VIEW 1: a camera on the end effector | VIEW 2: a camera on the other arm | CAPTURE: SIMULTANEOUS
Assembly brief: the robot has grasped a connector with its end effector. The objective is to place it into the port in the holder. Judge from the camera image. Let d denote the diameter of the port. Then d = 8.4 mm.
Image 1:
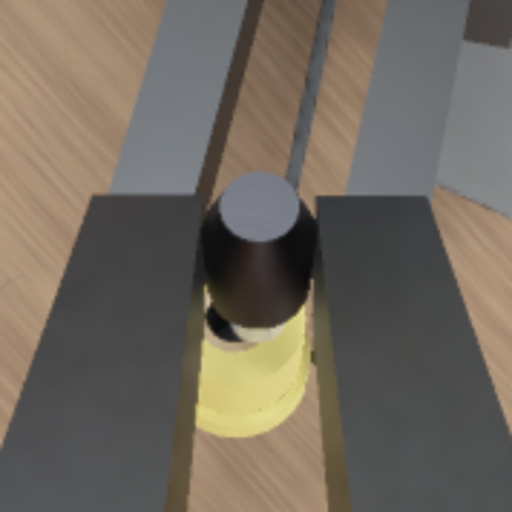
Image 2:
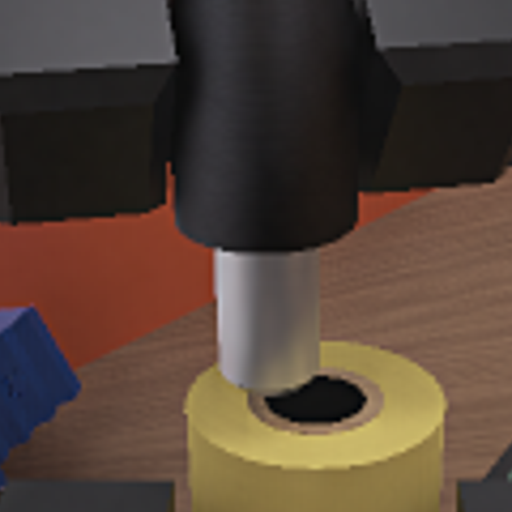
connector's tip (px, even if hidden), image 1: (257, 319)
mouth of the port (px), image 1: (234, 316)
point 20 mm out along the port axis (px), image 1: (231, 259)
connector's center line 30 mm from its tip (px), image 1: (259, 226)
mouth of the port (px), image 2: (315, 399)
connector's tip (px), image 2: (270, 379)
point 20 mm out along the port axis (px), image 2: (315, 163)
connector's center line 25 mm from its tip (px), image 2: (263, 71)
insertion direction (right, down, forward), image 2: [0.00, 0.82, 0.58]
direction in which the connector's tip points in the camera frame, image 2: [0.00, 0.82, 0.58]
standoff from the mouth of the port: 1.7 mm
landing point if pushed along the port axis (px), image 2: (270, 397)
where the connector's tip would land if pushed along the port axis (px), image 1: (257, 324)

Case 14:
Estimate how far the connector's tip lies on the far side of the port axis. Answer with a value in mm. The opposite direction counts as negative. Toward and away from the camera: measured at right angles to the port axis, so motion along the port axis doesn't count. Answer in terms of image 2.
+0.4

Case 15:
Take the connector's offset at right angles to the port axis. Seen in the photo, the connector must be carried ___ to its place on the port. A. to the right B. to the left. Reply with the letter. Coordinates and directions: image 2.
A

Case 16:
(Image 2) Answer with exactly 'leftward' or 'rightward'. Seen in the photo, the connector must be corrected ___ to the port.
rightward
